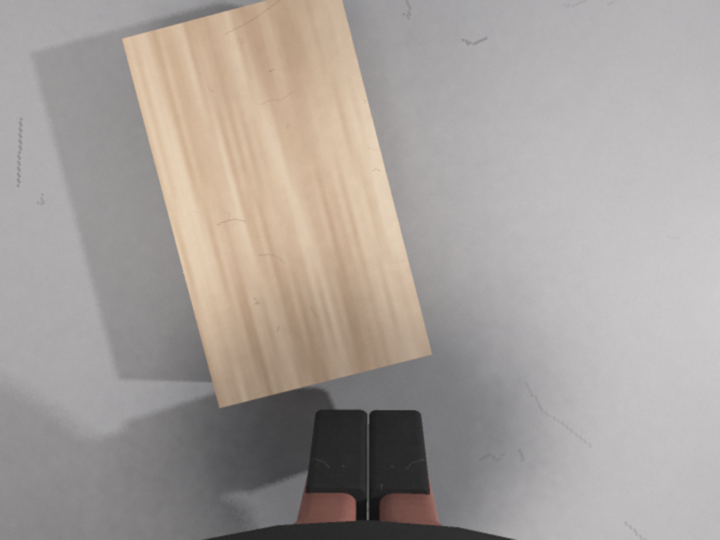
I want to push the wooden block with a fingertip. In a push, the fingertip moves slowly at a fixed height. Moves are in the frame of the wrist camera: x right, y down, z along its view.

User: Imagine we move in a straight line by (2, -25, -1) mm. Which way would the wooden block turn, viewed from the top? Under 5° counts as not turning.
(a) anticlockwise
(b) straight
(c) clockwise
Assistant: a
